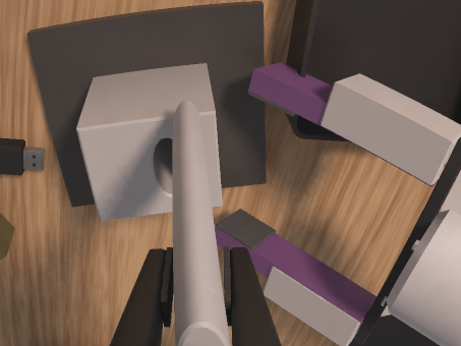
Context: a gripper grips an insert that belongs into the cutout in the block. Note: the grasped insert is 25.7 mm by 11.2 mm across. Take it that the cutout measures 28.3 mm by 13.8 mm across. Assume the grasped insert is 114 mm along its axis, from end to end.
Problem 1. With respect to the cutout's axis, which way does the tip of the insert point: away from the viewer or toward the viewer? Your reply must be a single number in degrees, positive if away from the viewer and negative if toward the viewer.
4.3

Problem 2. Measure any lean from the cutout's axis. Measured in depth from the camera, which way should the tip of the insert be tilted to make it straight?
Toward the camera

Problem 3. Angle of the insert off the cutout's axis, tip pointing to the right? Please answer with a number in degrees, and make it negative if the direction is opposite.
0.8

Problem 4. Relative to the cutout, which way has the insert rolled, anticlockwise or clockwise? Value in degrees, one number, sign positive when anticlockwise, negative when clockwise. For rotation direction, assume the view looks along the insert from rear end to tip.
-2.7

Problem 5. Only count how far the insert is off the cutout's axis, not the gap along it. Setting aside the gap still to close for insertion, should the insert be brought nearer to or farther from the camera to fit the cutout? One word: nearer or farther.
farther

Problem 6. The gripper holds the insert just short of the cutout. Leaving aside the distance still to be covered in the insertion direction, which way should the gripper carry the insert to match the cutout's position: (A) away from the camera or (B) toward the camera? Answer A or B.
A

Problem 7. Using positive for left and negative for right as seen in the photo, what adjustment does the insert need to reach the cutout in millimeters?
+7.7 mm
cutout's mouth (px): (169, 168)
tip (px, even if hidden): (187, 130)
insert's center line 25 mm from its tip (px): (189, 160)
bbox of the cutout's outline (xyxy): [153, 139, 186, 195]
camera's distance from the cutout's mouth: 21.2 cm
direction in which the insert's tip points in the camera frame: [-0.15, -0.61, 0.77]
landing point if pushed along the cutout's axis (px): (186, 120)
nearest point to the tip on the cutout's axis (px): (170, 179)
